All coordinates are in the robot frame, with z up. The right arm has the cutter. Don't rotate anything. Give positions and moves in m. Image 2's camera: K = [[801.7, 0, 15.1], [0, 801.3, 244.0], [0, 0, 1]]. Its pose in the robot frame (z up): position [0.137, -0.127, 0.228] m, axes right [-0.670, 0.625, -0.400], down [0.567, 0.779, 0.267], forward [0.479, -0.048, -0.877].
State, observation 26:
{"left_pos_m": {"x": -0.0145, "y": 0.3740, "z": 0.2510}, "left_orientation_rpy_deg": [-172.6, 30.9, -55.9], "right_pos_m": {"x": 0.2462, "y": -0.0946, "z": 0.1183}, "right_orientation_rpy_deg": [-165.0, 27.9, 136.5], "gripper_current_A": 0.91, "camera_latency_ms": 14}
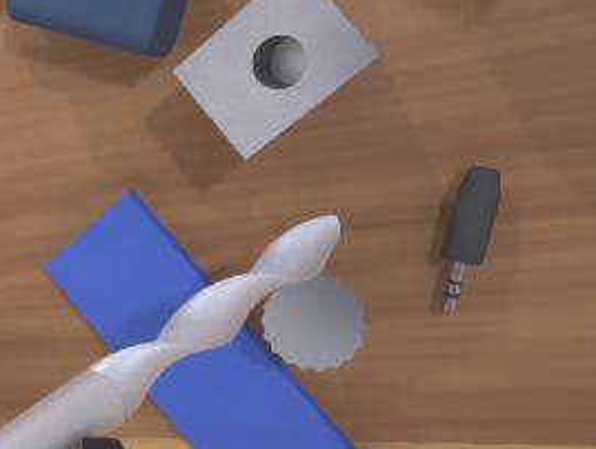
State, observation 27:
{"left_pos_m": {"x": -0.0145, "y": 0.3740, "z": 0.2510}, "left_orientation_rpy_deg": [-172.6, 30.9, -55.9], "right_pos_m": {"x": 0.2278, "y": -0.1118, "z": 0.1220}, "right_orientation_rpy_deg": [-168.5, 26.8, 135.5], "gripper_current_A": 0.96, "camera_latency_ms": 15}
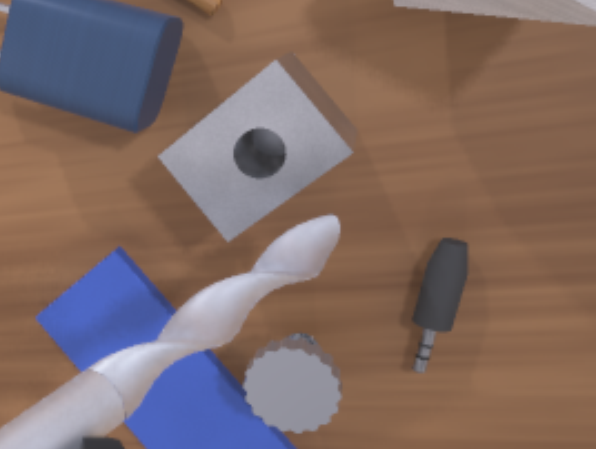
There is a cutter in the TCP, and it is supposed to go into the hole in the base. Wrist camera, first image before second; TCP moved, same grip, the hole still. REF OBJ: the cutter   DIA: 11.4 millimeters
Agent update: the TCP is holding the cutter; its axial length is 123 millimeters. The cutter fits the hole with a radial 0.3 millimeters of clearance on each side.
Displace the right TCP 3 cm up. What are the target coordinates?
{"x": 0.2278, "y": -0.1118, "z": 0.1520}
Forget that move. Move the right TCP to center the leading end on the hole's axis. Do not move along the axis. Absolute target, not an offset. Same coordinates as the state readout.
{"x": 0.2300, "y": -0.1346, "z": 0.1220}
